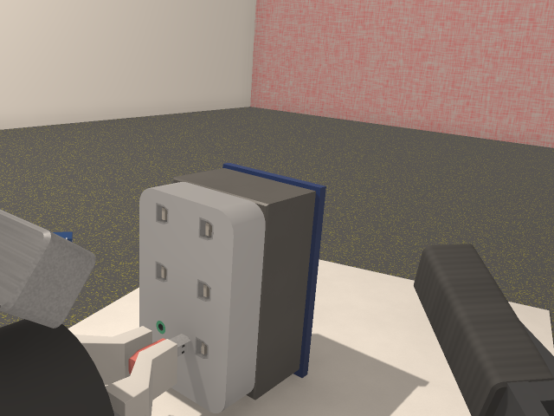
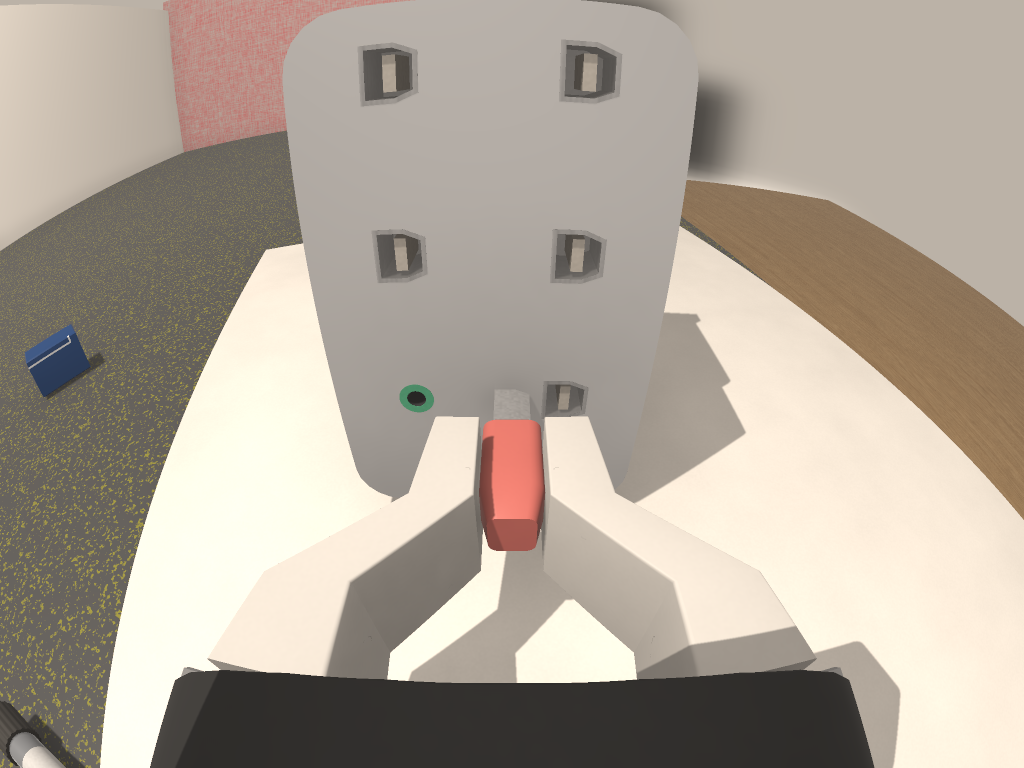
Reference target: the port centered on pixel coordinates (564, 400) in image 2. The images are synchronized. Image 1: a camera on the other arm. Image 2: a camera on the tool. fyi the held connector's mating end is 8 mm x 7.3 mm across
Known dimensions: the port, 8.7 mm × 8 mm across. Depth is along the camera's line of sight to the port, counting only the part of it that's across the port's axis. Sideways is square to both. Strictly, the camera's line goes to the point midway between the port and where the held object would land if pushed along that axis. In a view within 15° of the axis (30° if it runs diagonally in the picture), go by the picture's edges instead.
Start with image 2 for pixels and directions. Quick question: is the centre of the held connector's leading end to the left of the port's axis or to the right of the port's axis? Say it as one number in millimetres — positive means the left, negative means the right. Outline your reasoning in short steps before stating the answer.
Leading end at [512, 403], port at [564, 400]
Gap along the axis ≈ 0.1 mm
Pushed straight in, it lands at [512, 403]
Its miss has a component of 52.6 px to the left
Scale that way ≈ 4.63 px/mm
Offset = 52.6 / 4.63 = 11.4 mm
Answer: 11.4
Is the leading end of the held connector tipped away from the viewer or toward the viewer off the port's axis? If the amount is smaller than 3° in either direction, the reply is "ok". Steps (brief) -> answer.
If it were straight, the held connector would be seen about 39° from end-on
It's seen about 39° from end-on
Its rear end leans 39 - 39 = 0°
Answer: ok
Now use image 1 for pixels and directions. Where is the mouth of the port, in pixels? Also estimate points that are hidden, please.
[201, 349]
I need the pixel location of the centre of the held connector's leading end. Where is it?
[186, 342]
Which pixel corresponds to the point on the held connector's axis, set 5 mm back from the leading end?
[179, 346]
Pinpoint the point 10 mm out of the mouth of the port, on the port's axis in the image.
[187, 356]
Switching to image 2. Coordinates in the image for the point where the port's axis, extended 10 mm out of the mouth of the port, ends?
[568, 431]
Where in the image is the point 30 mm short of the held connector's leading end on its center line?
[512, 514]
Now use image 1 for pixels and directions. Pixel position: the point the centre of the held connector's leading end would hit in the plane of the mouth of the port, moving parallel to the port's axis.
[186, 342]
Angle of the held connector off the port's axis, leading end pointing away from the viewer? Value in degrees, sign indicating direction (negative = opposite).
0
